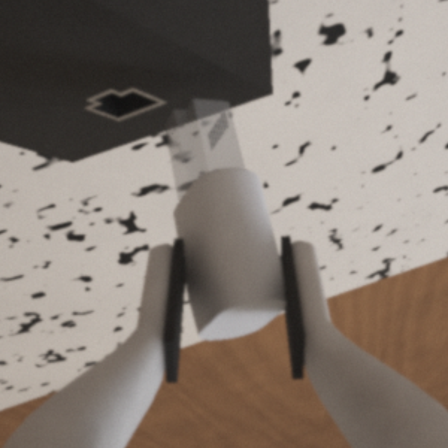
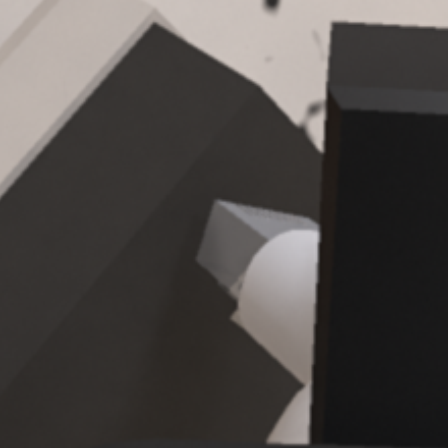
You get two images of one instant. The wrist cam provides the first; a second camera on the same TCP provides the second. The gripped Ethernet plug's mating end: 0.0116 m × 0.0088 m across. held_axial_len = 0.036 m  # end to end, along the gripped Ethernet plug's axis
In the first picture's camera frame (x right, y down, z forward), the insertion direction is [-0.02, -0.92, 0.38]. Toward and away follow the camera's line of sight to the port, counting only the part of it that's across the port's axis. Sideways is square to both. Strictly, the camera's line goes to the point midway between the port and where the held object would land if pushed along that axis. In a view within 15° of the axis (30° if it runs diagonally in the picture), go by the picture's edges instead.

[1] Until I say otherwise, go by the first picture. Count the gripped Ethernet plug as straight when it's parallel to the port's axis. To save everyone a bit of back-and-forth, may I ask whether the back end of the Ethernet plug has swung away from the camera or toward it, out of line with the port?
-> Toward
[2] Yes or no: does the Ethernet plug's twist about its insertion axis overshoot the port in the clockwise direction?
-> No
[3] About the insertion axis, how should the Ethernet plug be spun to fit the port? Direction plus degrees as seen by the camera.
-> CW 25.3°
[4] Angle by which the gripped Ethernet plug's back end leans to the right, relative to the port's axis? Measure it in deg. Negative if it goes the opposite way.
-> 9.6
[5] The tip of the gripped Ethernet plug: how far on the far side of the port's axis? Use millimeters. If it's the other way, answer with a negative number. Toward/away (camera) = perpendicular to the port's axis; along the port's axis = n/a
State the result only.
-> -11.4
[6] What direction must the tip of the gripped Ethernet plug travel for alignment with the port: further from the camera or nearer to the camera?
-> Further
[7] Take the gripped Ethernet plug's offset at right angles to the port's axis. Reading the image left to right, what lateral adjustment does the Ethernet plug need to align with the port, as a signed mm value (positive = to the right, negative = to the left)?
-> -13.4 mm
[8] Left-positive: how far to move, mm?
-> 13.4 mm
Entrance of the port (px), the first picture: (125, 105)
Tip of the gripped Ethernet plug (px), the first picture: (198, 118)
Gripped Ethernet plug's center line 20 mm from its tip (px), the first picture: (220, 221)
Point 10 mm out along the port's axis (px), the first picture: (122, 154)
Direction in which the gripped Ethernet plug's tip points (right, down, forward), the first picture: [-0.22, -0.82, 0.53]
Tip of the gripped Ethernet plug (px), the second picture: (252, 237)
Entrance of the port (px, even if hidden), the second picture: (280, 285)
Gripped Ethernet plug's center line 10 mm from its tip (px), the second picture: (296, 271)
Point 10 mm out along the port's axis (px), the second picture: (333, 326)
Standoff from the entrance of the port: 7.1 mm
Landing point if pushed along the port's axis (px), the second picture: (213, 209)
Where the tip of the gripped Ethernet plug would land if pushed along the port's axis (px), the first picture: (198, 82)
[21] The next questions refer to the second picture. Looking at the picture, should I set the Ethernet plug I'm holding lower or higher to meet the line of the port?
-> lower
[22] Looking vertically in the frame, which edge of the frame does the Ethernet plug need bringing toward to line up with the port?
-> The bottom edge
